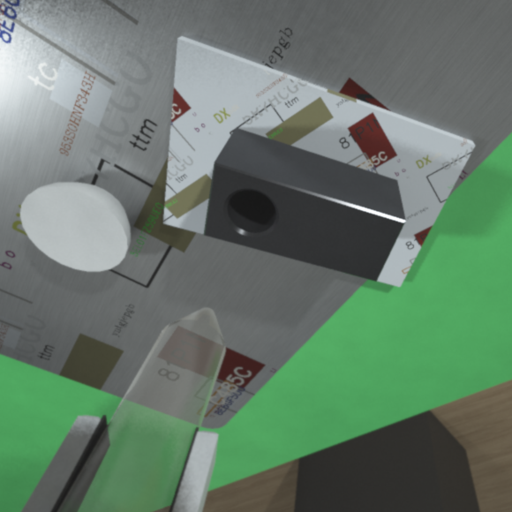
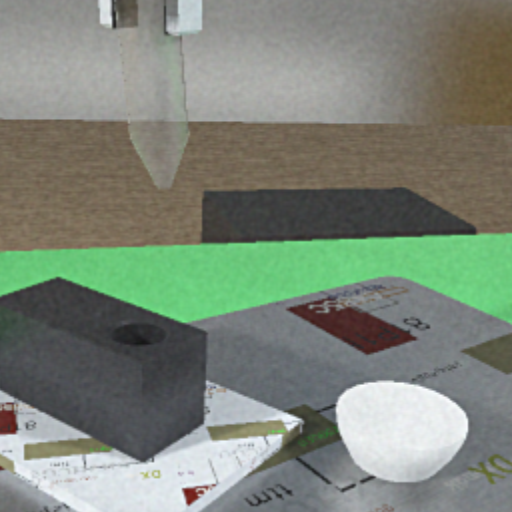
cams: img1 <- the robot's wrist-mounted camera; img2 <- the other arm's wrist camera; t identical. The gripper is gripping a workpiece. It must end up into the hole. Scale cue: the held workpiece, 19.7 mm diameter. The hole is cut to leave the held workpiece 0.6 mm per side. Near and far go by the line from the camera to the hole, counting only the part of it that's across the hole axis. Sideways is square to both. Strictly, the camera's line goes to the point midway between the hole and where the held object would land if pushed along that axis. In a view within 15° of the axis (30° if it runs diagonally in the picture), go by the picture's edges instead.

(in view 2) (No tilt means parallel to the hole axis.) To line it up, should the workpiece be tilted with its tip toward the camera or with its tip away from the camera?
Tilt it 7° with its tip toward the camera.
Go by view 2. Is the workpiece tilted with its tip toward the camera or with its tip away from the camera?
It's tilted 7° with its tip away from the camera.
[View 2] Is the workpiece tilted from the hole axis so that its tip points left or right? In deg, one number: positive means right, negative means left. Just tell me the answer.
5
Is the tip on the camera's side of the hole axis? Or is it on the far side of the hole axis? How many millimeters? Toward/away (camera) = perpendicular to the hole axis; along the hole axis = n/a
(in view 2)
far side, 5 mm
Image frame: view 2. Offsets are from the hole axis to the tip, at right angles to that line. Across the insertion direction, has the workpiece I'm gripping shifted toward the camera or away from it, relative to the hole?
It has shifted away from the camera.
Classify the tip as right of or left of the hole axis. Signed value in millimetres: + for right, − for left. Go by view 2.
9
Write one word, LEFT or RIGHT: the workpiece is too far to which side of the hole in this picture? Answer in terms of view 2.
RIGHT
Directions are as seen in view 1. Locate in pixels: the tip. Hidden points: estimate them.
[207, 313]
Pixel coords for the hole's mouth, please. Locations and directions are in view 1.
[251, 213]
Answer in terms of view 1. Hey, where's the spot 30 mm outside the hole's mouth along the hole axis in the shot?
[236, 253]
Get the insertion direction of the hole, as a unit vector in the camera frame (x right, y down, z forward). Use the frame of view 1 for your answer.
[-0.01, -0.62, 0.78]
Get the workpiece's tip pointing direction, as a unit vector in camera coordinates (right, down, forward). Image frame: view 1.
[-0.05, -0.50, 0.87]
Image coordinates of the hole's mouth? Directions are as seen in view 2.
[139, 331]
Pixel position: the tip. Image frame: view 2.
[164, 186]
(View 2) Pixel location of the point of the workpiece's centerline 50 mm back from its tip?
[150, 34]
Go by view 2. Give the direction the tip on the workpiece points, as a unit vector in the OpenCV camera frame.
[0.02, 0.83, 0.56]
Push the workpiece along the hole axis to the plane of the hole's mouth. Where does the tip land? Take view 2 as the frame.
[163, 326]
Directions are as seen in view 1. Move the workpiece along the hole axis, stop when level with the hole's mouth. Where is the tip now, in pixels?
[239, 229]
